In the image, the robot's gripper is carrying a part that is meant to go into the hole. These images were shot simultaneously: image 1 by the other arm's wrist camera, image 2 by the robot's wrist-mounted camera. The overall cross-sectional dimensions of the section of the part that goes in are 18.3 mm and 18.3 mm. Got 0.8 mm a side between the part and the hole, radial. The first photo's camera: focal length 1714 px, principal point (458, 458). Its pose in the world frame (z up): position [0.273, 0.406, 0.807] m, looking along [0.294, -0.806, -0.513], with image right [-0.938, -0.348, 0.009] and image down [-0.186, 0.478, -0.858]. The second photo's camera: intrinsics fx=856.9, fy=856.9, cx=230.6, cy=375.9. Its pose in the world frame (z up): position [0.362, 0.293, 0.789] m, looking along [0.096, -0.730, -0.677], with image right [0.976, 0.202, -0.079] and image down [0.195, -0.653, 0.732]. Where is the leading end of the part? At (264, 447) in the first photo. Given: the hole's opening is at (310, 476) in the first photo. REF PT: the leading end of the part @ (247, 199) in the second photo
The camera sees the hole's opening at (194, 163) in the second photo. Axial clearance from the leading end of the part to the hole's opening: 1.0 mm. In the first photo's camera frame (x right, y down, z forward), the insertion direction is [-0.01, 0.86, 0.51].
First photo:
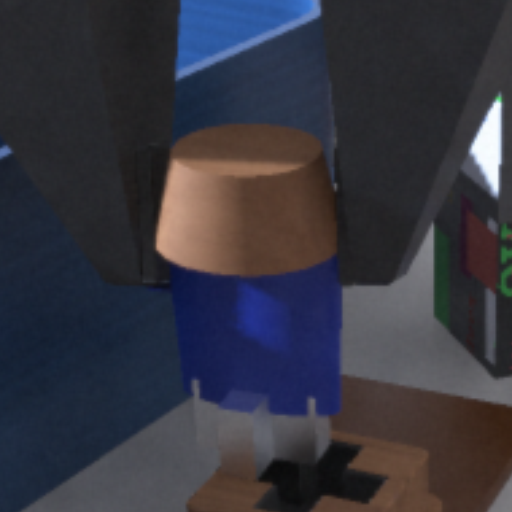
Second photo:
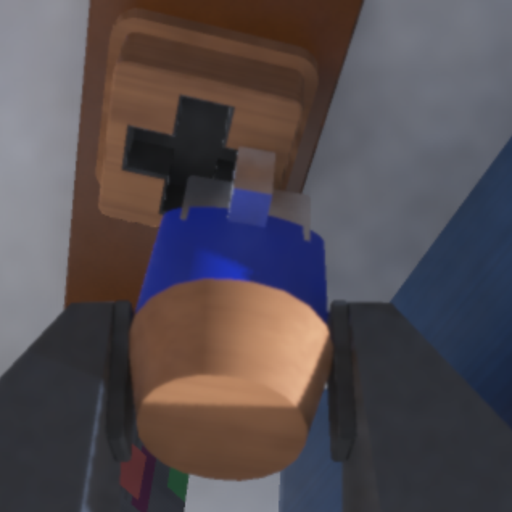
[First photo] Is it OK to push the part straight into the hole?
No. Roll the part 3 degrees clockwise, as seen from its tail end. Move the part 6 mm to the right and 7 mm nearer to the camera. Then guide it straight in.
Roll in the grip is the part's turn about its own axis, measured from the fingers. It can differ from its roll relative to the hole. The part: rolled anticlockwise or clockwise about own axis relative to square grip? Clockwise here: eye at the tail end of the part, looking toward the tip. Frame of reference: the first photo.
Clockwise
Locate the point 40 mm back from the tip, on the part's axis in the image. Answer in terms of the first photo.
(249, 185)
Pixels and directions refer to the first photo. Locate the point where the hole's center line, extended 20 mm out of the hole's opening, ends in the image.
(305, 349)
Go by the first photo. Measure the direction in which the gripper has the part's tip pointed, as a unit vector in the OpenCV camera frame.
[-0.01, 0.86, 0.51]
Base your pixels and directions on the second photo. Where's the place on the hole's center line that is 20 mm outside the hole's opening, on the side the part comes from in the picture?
(178, 249)
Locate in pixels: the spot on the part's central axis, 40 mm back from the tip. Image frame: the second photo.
(225, 398)
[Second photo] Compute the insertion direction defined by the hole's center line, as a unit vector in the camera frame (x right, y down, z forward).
[0.08, -0.73, 0.68]
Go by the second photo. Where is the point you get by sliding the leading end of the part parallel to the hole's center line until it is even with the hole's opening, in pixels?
(247, 195)
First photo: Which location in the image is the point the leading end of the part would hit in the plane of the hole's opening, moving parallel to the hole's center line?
(264, 453)
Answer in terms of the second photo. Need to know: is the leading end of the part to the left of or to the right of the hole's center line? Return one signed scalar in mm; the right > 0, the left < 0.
9
